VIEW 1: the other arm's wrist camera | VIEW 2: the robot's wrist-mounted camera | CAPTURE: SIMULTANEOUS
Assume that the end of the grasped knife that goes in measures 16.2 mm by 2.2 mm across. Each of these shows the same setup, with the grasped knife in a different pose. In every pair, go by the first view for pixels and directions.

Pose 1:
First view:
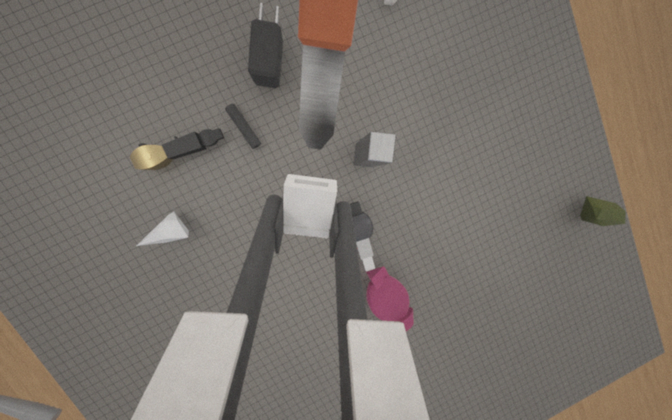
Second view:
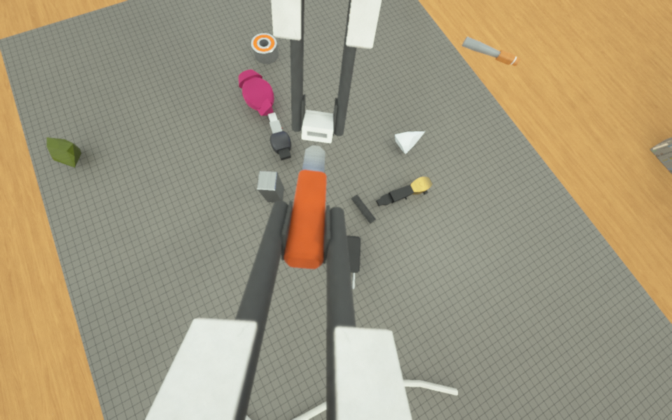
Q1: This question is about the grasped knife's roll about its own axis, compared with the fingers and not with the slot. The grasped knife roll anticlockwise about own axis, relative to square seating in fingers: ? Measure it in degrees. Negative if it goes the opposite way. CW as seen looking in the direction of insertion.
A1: 0
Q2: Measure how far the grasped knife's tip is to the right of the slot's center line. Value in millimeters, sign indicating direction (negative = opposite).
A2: 0.0
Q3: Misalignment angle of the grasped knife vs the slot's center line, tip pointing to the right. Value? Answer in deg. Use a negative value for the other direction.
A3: 0
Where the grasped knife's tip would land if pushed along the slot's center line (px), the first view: [311, 182]

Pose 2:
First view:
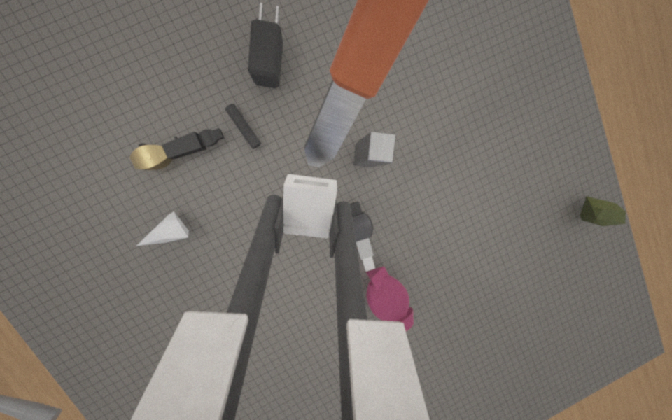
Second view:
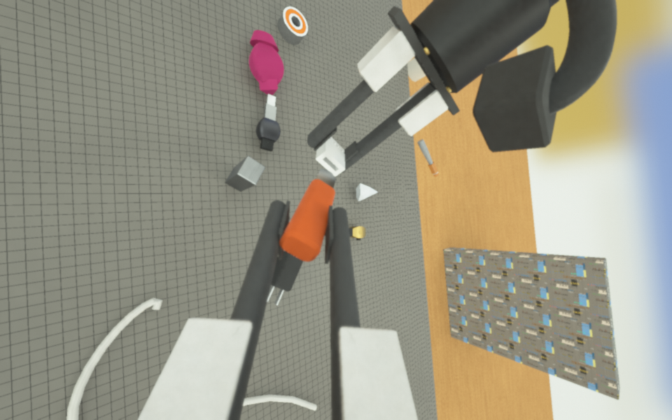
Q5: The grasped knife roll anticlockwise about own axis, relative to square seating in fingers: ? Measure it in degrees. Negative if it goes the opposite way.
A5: -25
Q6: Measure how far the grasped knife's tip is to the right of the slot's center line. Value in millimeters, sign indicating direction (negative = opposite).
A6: 0.1
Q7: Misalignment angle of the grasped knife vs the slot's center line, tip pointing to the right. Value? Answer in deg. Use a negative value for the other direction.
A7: -17
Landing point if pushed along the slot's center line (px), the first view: [311, 181]

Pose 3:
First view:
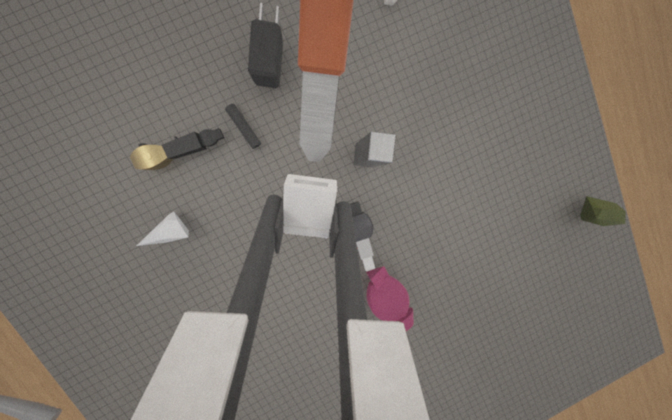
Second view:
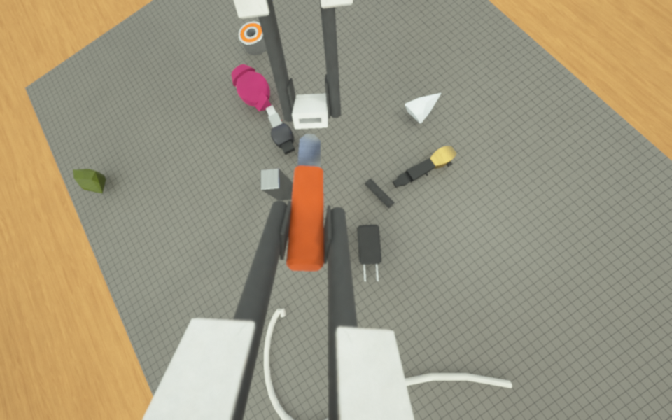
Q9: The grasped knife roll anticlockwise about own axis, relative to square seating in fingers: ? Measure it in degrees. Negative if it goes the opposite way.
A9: 1
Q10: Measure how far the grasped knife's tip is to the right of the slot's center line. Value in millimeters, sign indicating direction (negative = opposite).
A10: 0.3
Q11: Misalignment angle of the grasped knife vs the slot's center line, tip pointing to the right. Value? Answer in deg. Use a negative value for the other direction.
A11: 1
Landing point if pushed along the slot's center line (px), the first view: [312, 177]

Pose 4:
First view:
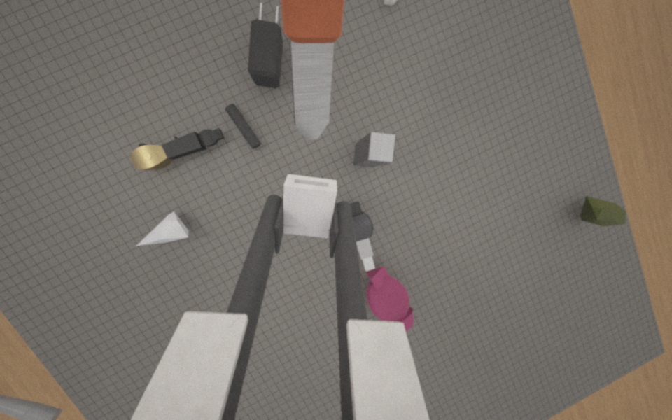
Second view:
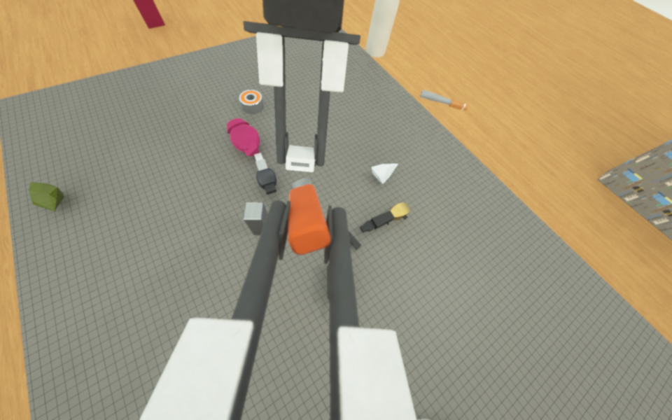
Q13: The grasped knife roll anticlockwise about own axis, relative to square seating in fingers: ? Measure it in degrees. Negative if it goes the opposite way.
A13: 23
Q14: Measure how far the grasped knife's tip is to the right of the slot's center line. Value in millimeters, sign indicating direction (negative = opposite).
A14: -1.9
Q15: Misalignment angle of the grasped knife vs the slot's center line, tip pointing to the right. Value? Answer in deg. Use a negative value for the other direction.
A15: 4
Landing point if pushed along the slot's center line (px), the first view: [308, 178]

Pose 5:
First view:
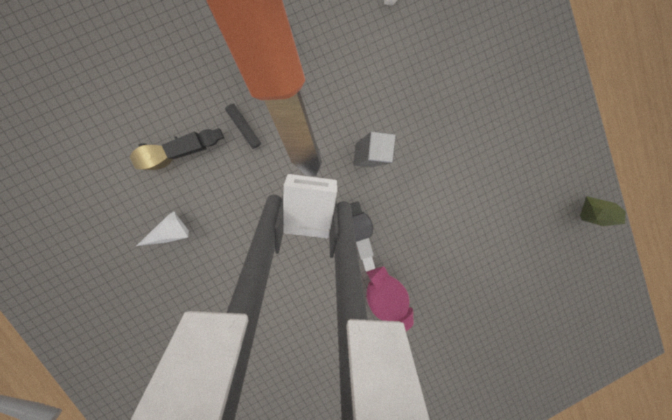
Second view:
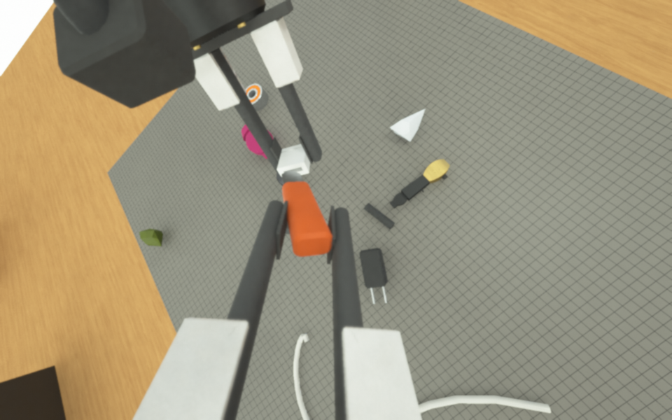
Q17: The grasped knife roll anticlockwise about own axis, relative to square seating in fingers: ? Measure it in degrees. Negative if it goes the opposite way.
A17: 4
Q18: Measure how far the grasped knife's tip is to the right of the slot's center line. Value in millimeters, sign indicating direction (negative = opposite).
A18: -0.4
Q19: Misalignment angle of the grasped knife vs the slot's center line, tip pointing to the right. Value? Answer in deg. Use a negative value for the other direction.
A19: 21
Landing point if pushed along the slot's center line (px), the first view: [310, 187]

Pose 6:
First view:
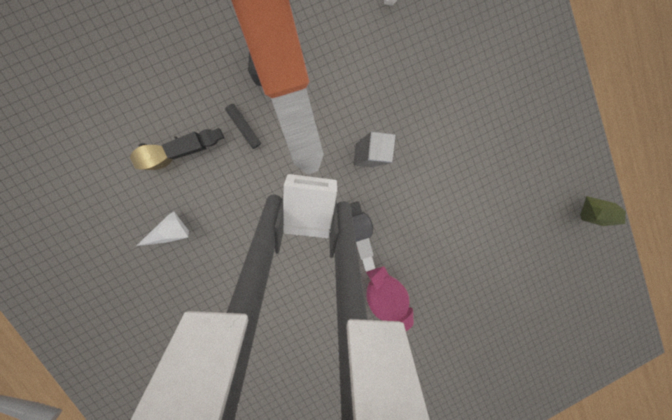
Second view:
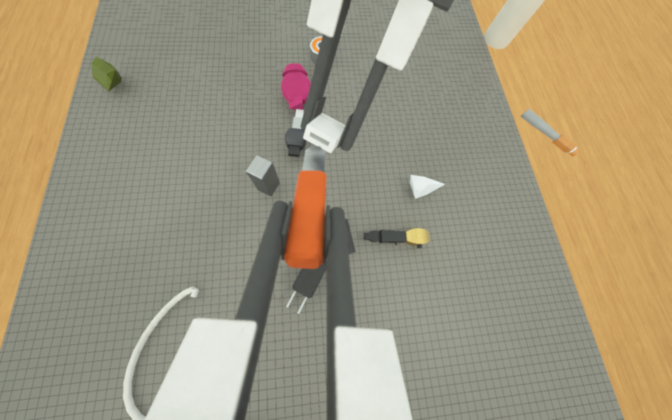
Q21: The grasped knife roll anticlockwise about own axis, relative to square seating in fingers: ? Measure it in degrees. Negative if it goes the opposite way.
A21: 6
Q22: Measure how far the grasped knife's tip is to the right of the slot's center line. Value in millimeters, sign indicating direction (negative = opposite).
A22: 0.1
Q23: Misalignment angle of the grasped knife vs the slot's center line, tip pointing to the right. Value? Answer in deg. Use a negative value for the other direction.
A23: 21
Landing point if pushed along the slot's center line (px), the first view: [312, 178]
